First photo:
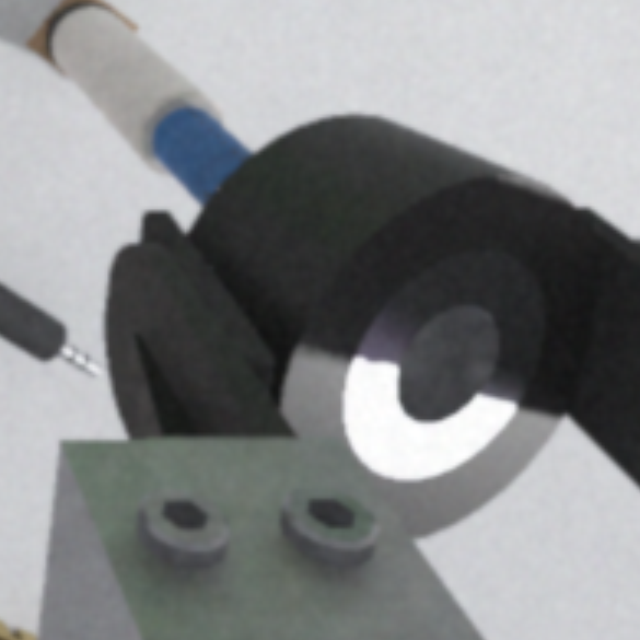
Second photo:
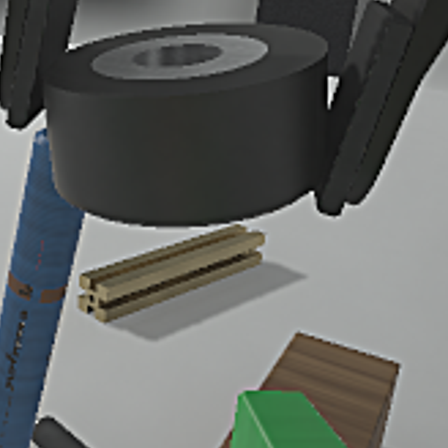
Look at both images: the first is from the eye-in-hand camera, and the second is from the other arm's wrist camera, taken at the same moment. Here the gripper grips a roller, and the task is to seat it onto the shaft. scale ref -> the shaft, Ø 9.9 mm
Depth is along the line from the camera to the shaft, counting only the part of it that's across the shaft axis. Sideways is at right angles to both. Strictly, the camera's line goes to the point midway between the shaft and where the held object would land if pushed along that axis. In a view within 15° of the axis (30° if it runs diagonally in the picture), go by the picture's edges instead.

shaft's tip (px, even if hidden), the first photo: (438, 389)
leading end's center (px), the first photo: (306, 281)
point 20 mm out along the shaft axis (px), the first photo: (579, 528)
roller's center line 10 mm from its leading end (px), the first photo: (399, 337)
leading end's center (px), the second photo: (184, 172)
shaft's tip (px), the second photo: (68, 136)
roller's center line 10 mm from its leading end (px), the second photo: (179, 93)
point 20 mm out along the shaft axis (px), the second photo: (97, 2)
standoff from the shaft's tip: 5.7 mm
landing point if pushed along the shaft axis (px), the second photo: (172, 212)
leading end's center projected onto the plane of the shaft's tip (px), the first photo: (277, 252)
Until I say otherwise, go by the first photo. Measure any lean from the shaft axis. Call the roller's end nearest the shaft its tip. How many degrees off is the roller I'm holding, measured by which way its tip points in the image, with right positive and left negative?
-12.5°
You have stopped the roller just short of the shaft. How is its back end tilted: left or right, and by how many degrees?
Right, 12.5°
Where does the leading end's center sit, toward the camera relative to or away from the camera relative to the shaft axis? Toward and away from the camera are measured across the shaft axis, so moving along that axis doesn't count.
toward
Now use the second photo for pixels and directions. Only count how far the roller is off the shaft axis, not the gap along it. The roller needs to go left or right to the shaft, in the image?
Left
